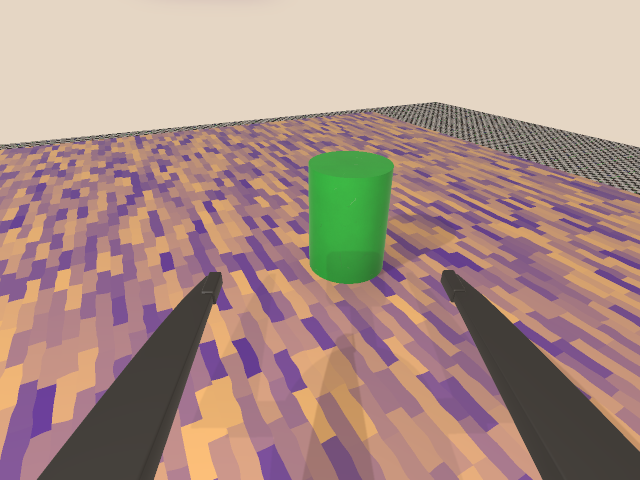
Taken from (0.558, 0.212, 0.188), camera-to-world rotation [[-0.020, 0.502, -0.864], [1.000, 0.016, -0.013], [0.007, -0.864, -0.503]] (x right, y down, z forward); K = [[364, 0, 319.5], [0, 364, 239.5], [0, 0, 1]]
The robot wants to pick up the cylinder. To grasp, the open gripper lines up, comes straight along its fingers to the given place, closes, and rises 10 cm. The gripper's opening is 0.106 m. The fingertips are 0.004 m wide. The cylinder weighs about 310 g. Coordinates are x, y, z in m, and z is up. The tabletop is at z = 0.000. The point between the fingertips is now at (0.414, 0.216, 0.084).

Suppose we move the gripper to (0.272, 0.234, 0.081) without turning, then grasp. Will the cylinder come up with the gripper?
Yes
